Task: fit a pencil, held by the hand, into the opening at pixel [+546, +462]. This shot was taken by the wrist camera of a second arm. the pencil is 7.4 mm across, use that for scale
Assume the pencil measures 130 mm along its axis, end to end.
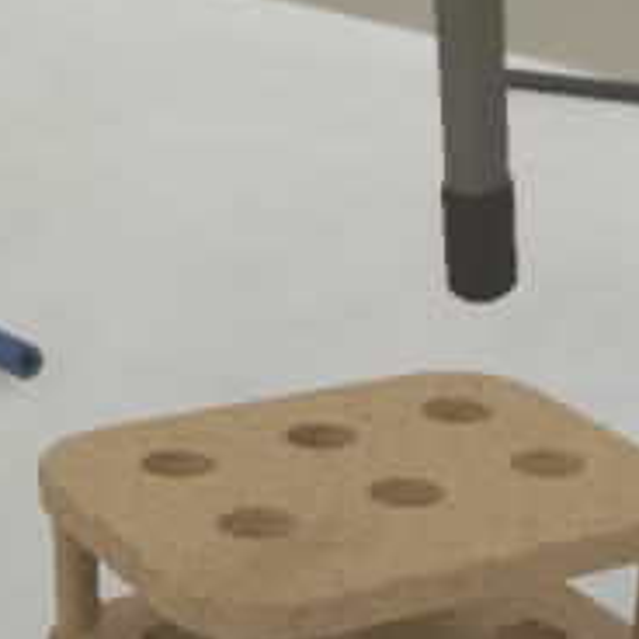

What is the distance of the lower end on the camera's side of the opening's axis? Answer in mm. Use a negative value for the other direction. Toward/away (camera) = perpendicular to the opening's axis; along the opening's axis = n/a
1.0
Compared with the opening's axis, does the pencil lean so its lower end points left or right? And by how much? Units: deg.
5° right
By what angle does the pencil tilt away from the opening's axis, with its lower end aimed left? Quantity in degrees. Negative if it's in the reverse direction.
-5
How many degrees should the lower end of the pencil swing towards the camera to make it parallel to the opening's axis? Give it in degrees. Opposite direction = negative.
15
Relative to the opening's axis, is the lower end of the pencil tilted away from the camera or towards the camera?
Away
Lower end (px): (482, 289)
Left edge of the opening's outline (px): (509, 460)
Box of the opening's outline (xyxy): [509, 449, 583, 477]
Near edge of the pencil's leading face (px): (481, 303)
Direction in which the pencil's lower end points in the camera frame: [0.10, 0.68, 0.73]
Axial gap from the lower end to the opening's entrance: 19.1 mm
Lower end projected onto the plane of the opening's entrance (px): (470, 461)
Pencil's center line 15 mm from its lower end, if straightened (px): (492, 142)
